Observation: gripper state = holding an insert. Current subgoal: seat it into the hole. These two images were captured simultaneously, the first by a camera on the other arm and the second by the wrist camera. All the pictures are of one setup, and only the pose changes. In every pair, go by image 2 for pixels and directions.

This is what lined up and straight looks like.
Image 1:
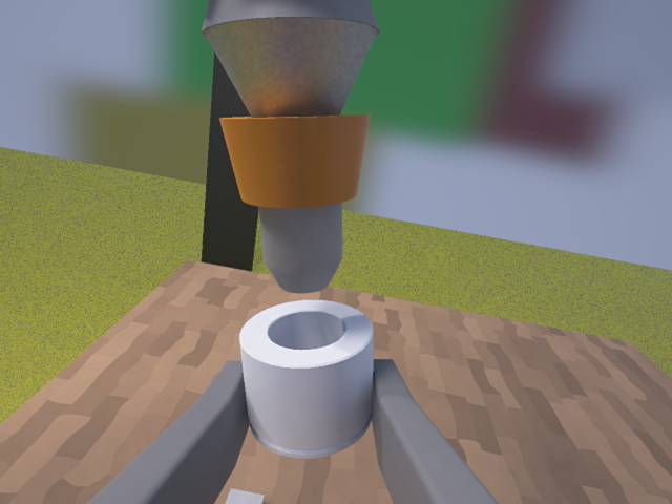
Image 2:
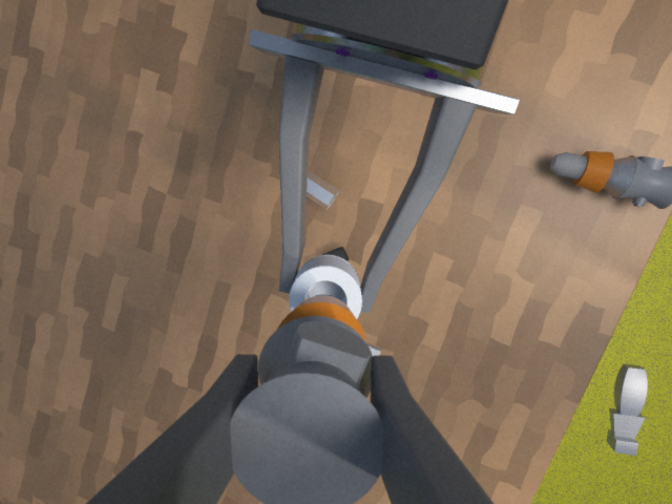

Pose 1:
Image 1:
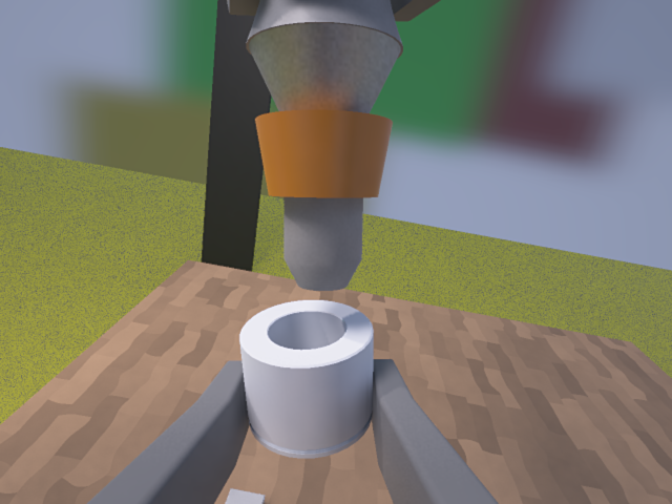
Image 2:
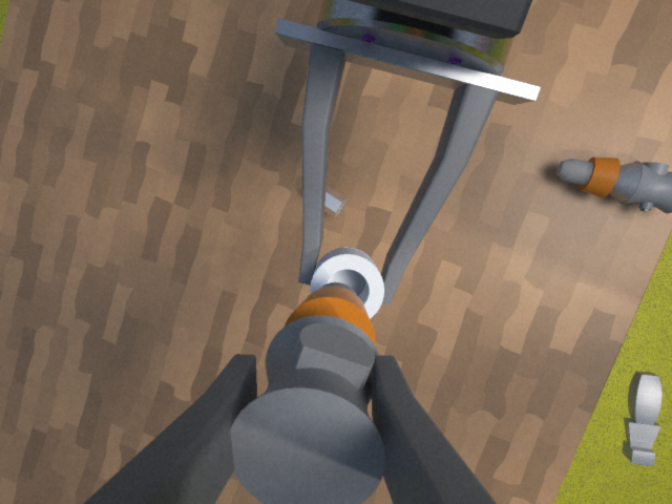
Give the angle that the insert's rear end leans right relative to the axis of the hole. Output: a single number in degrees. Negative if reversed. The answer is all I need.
-4
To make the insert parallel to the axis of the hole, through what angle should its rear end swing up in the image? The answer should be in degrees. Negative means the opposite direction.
+9
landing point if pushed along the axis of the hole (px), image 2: (337, 291)

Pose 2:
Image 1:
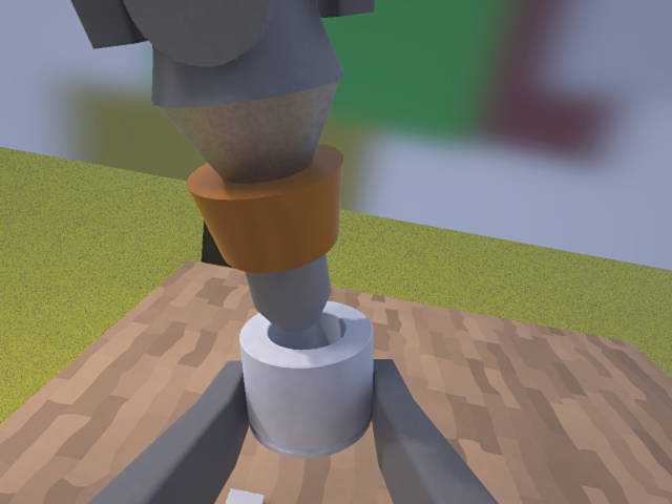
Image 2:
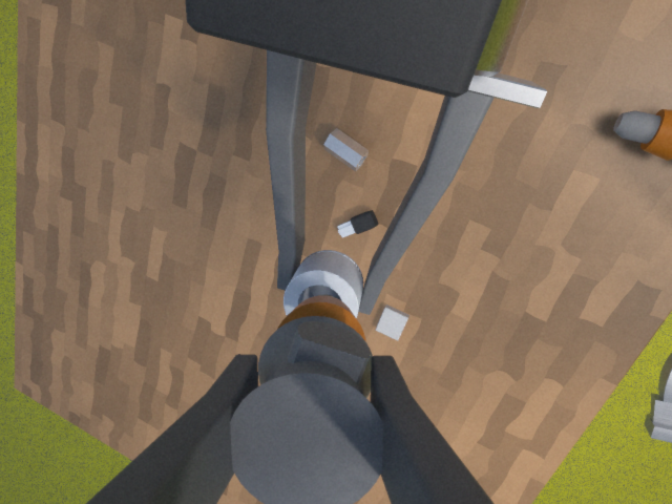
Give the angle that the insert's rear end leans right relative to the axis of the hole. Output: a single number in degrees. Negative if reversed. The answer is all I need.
+4
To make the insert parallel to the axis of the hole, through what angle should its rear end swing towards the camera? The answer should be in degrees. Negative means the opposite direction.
-12
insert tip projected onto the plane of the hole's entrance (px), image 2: (325, 306)

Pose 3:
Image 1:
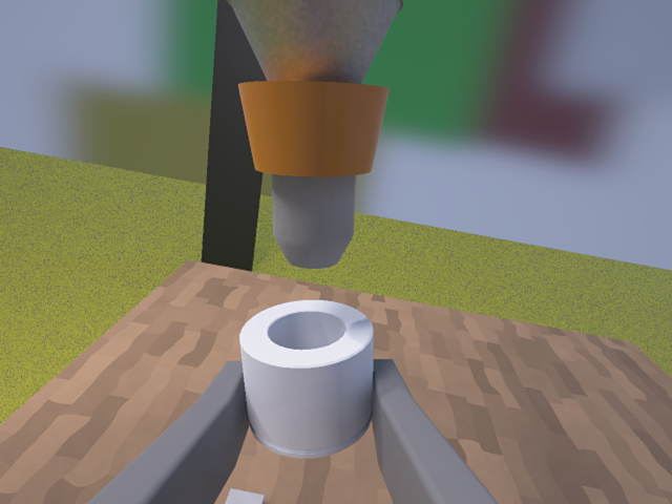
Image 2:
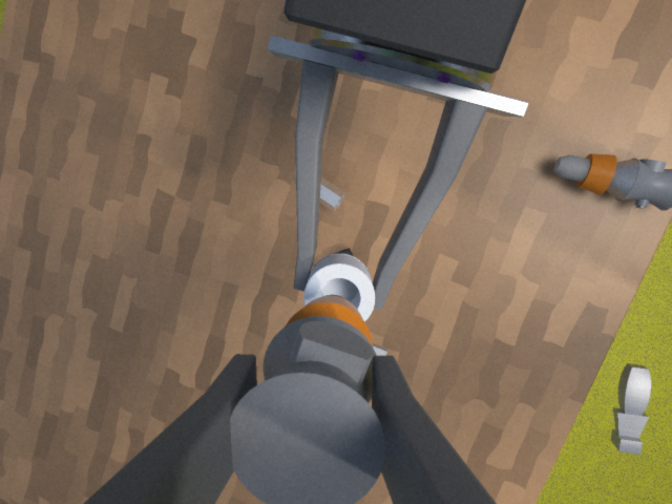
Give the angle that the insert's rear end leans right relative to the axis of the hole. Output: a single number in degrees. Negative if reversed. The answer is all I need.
-3
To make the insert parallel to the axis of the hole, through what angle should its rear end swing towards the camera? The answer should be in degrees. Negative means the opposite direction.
+1
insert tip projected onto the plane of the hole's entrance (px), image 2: (334, 298)
